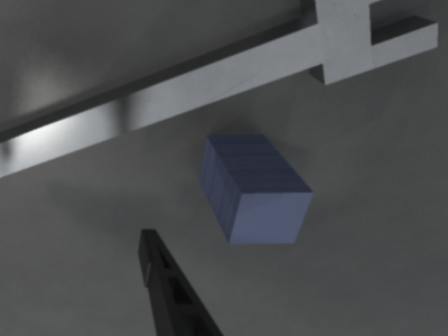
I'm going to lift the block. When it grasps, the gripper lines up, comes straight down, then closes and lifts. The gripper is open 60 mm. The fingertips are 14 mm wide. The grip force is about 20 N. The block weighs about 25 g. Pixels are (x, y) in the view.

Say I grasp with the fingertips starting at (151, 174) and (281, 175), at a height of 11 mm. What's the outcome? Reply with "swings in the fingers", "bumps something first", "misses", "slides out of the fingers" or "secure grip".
secure grip
